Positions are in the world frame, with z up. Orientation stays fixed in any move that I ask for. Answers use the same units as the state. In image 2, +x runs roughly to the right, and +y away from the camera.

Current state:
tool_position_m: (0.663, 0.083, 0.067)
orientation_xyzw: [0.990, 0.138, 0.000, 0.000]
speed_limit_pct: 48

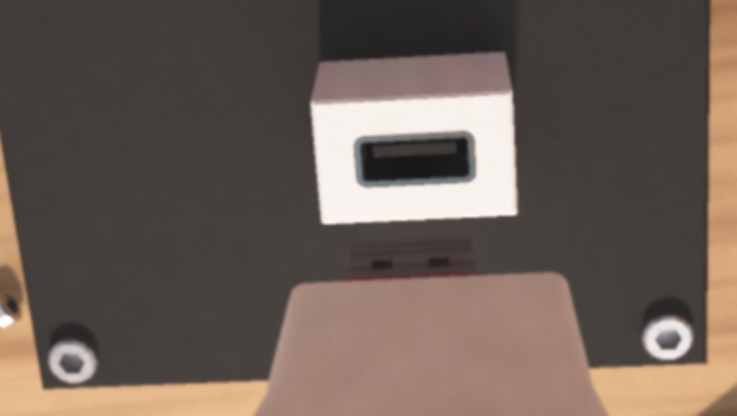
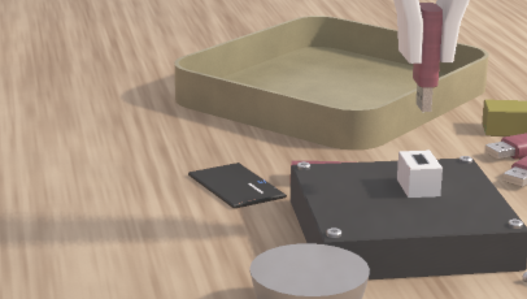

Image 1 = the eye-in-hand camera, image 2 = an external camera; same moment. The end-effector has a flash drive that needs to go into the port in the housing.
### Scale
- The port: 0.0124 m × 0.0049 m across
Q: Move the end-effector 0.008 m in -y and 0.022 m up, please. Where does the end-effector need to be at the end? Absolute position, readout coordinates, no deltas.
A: (0.663, 0.075, 0.089)
